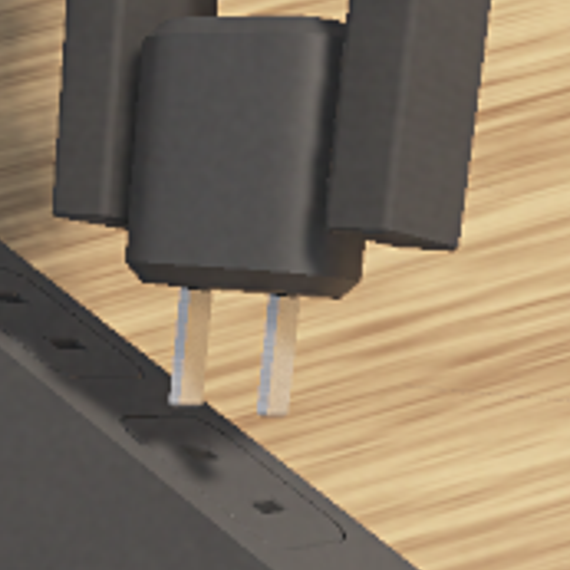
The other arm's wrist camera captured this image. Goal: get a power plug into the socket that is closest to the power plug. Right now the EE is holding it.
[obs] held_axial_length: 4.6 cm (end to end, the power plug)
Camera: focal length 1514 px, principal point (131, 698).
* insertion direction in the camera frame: [-0.47, 0.76, 0.46]
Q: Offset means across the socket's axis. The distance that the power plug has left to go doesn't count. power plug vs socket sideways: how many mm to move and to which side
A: 5.5 mm, right
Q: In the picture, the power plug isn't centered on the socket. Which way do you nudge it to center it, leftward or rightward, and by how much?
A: Rightward, 5.5 mm
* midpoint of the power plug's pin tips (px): (228, 411)
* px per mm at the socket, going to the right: 7.1
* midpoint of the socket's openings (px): (235, 478)
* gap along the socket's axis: 1.11 cm
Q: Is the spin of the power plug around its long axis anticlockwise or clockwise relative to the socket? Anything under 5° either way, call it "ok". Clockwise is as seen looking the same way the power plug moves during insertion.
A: ok
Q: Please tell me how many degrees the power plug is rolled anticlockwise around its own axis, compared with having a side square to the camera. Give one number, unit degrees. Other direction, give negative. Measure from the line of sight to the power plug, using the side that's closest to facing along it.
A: -27
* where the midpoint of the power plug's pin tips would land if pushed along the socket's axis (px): (187, 481)
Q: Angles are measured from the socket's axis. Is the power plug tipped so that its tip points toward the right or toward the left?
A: Its tip points toward the right.
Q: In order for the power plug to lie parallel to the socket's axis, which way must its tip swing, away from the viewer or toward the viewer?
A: away
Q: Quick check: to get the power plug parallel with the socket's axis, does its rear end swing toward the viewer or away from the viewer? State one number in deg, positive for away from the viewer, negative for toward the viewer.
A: -12
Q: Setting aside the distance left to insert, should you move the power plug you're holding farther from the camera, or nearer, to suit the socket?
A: Farther
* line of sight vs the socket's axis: 72°
